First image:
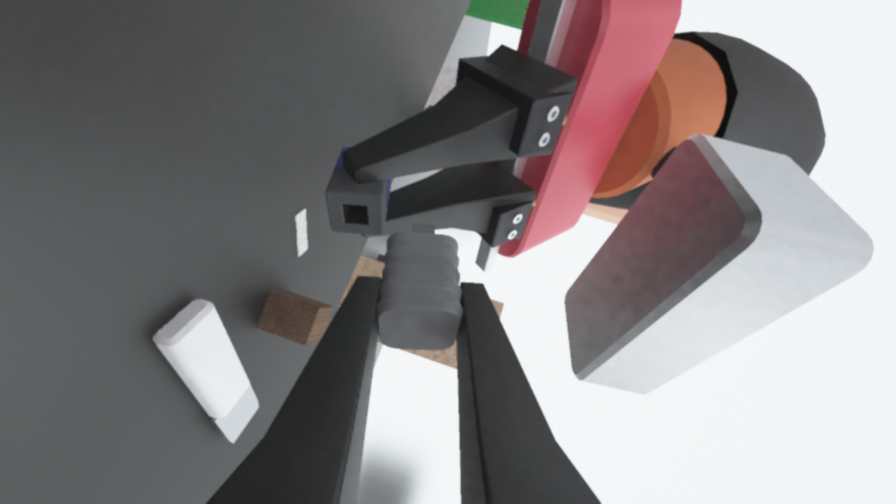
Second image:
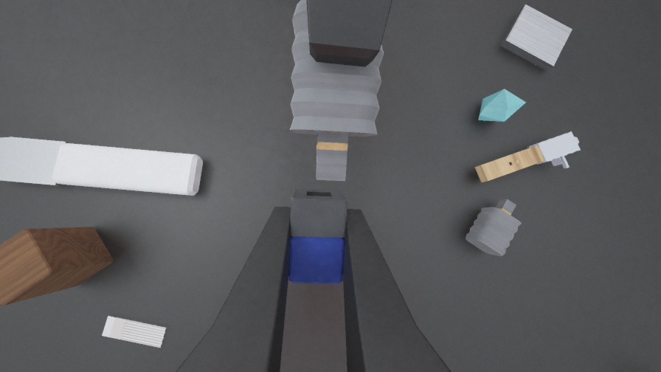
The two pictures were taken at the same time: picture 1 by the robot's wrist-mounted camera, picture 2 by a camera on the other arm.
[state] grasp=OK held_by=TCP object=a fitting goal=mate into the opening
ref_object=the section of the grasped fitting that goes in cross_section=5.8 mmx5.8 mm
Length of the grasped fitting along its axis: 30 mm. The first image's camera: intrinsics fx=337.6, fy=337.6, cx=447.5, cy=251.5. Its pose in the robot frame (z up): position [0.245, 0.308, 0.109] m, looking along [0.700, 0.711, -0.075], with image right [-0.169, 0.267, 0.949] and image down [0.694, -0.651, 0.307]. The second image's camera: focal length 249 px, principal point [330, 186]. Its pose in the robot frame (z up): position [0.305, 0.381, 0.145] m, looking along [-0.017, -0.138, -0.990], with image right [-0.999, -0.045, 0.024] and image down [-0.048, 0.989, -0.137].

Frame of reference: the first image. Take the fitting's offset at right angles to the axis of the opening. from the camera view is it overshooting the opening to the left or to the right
to the right

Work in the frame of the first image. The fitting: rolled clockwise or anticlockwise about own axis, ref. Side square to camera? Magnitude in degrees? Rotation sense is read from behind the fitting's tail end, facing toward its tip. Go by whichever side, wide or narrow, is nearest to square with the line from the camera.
1.7° clockwise
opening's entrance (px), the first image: [355, 214]
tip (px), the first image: [423, 232]
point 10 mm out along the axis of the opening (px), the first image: [348, 240]
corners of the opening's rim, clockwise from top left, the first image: [341, 204], [367, 206], [368, 224], [344, 223]
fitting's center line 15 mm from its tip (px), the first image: [421, 275]
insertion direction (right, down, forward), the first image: [-0.02, -0.71, 0.70]
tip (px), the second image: [329, 178]
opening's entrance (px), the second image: [319, 193]
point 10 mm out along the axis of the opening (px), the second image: [320, 158]
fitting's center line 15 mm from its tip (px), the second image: [333, 103]
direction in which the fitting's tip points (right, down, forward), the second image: [-0.05, 0.99, 0.16]
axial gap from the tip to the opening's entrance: 7 mm
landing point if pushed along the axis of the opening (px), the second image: [328, 210]
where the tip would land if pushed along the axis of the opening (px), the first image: [423, 215]
